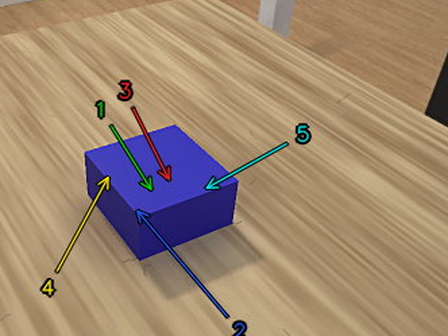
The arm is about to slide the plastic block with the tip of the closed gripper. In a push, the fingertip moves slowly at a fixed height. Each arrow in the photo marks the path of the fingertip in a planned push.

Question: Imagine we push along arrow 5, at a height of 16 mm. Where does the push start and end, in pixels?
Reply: From [286, 143] to [206, 188]

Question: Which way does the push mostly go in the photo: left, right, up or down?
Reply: left

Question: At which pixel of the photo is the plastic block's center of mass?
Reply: [158, 188]

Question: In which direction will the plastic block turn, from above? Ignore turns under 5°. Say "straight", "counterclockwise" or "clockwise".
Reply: clockwise
